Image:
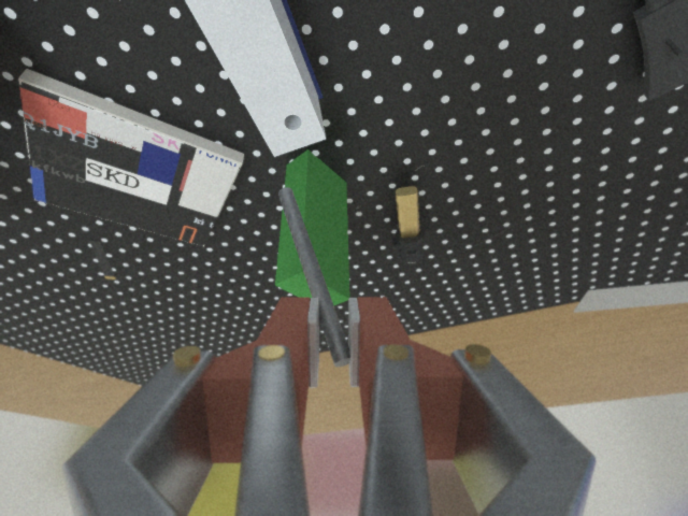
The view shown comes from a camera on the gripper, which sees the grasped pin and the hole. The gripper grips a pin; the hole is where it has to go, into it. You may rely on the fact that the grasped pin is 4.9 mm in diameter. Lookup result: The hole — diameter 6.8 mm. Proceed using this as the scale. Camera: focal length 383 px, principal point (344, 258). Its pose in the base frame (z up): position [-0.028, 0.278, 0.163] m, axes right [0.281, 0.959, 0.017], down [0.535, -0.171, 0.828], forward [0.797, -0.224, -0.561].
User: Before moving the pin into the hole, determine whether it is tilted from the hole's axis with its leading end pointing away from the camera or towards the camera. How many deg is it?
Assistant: towards, 1°
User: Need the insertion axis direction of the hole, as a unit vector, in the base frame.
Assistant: [0.00, -0.13, -0.99]
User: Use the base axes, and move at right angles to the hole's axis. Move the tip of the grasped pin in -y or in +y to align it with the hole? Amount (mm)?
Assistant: +y, 5.2 mm
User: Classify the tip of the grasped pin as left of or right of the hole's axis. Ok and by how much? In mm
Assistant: left, 5.1 mm
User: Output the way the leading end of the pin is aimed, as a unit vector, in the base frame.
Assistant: [-0.07, -0.29, -0.95]
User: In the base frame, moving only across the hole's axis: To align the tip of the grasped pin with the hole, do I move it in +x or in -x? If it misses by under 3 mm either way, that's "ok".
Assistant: ok
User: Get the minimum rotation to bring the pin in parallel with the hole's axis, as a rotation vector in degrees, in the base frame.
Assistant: [9, -4, 1]
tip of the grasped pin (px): (285, 192)
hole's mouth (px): (292, 122)
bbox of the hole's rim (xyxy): [284, 114, 301, 129]
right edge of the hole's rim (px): (301, 122)
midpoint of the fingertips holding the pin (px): (333, 327)
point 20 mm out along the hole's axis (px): (296, 155)
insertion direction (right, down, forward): [-0.15, -0.80, 0.59]
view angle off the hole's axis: 34°
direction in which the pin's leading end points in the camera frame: [-0.32, -0.78, 0.54]
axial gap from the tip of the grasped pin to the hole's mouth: 37.7 mm
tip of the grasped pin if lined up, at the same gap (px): (300, 189)
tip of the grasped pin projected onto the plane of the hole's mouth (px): (280, 126)
